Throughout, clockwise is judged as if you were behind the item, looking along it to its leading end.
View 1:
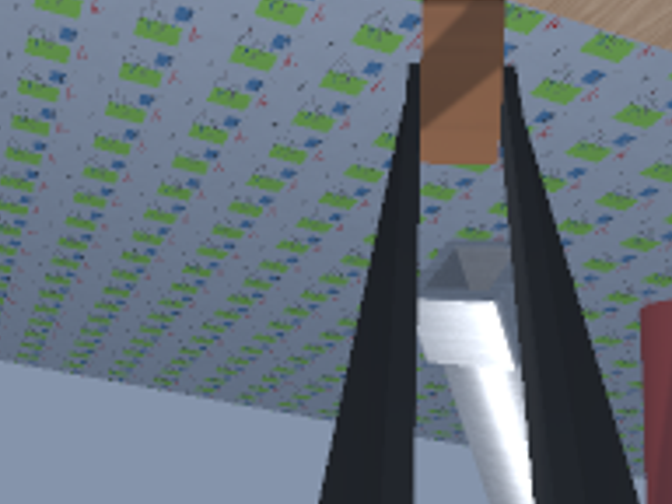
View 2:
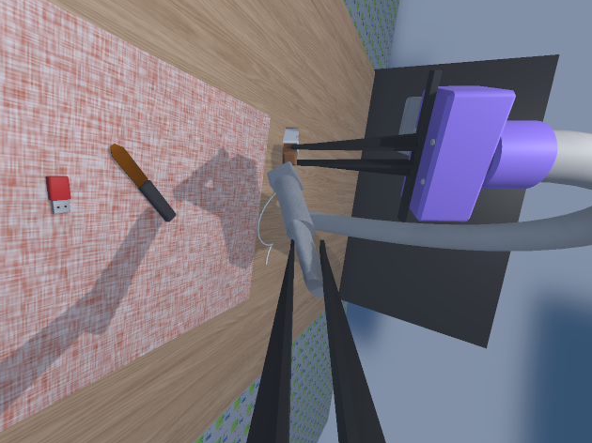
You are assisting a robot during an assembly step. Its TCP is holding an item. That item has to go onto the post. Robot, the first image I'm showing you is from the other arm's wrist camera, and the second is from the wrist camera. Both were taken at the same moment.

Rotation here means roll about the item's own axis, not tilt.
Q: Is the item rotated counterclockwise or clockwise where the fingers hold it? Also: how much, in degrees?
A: Counterclockwise, 23.9°
